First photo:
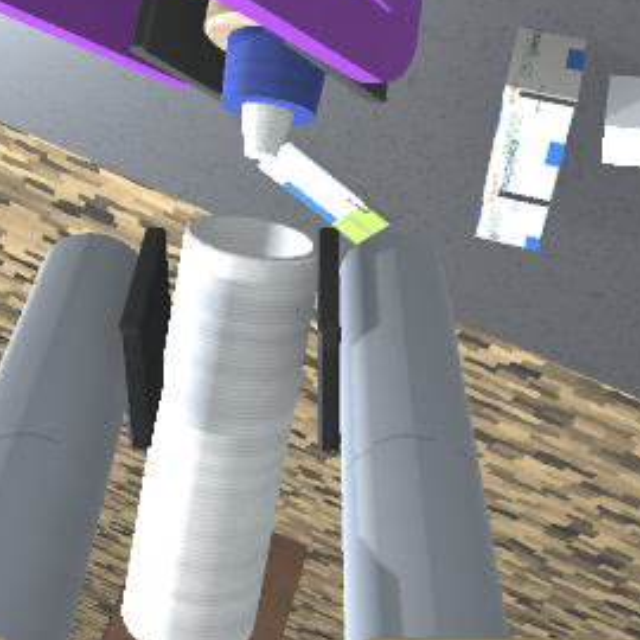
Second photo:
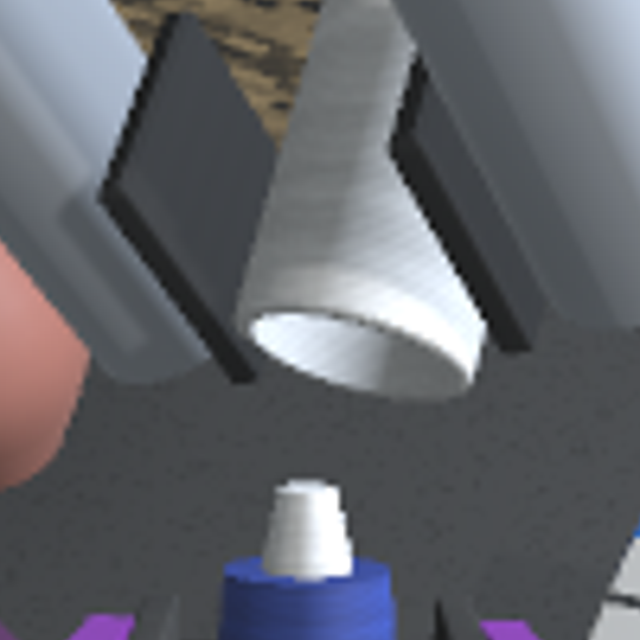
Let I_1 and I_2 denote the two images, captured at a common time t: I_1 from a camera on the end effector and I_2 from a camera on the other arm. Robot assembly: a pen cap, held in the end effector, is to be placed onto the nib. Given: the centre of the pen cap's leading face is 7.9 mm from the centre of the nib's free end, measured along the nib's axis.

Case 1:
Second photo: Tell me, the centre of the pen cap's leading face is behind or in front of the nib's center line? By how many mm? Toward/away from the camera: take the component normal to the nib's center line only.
6 mm behind

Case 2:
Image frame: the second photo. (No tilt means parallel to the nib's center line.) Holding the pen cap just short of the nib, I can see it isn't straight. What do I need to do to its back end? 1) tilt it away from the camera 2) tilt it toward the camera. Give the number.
2

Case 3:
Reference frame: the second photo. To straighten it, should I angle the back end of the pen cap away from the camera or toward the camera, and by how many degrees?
Toward the camera, 22 degrees

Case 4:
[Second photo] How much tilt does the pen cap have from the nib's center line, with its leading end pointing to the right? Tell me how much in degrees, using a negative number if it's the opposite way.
-14

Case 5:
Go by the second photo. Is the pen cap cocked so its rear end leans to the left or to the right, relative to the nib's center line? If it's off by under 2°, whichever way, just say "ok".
right
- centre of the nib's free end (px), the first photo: [260, 156]
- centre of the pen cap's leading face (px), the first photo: [255, 236]
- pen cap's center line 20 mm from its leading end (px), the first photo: [227, 396]
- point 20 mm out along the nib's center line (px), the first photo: [230, 337]
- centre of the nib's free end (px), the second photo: [307, 487]
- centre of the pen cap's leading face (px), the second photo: [350, 356]
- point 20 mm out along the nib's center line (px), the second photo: [310, 167]
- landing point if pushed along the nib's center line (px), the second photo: [349, 475]
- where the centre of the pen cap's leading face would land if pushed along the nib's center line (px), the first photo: [266, 169]

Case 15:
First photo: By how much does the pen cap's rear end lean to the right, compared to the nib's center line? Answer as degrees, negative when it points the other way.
-1

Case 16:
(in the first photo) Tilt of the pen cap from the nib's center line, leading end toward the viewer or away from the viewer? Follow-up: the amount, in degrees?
26° toward
